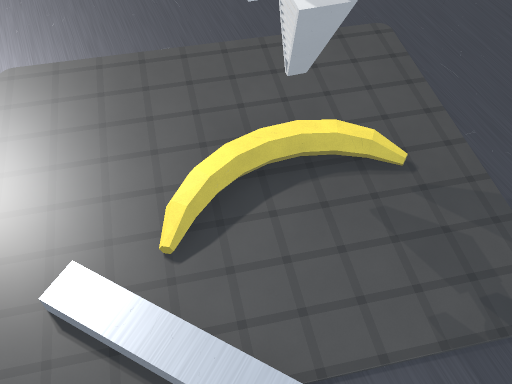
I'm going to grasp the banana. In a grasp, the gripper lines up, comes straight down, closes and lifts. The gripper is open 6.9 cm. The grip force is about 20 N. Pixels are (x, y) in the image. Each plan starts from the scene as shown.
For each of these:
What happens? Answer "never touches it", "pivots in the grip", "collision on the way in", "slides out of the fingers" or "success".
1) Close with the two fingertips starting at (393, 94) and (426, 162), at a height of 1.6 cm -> never touches it
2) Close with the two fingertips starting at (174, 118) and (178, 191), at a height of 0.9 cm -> collision on the way in
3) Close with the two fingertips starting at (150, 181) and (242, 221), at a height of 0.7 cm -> success
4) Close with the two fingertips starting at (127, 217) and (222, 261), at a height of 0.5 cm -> success
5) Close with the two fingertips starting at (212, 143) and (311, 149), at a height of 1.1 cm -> collision on the way in
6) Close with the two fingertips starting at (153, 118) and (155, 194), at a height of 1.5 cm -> never touches it
